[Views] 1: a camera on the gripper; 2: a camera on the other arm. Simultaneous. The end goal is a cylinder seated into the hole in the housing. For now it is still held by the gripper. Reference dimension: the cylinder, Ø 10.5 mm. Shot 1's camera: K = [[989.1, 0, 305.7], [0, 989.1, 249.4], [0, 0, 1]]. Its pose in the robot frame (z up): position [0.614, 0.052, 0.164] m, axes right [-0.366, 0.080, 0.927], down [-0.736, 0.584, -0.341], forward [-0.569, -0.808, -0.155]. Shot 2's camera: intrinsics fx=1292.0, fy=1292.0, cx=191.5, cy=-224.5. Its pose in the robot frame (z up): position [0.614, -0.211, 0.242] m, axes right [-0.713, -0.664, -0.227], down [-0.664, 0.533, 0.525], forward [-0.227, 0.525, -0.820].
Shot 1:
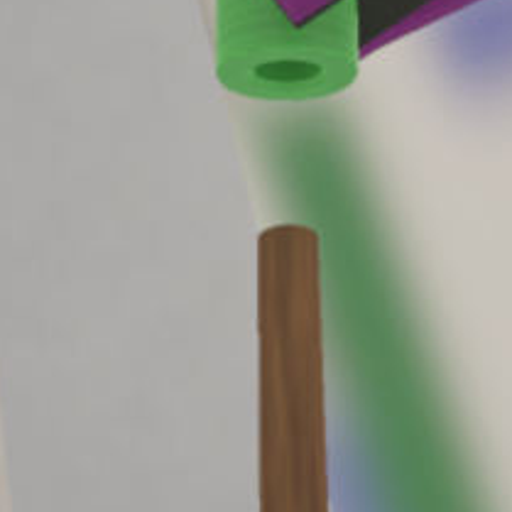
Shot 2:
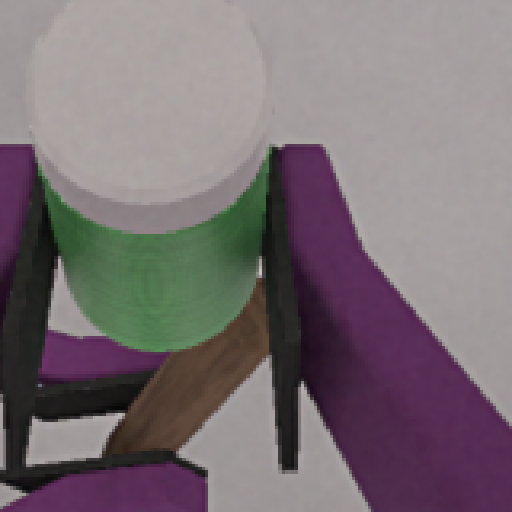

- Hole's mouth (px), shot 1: (287, 76)
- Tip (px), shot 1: (287, 238)
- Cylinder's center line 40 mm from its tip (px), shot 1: (293, 470)
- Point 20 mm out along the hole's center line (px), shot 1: (289, 193)
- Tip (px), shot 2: (251, 313)
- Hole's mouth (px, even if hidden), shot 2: (161, 248)
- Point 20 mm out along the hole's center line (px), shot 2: (166, 305)
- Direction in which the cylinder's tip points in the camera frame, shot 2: [0.25, -0.64, -0.73]
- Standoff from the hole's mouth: 25 mm
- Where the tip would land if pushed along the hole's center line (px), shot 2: (256, 243)
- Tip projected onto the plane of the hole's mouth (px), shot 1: (285, 100)

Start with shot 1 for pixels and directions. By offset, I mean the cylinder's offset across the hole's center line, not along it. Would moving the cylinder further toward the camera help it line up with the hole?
Yes

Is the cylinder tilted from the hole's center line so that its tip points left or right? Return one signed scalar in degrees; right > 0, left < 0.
0

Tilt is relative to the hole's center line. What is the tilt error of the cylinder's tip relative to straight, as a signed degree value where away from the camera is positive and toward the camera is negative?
+15°

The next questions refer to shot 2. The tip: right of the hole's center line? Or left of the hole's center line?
Right

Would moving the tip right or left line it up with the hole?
Left
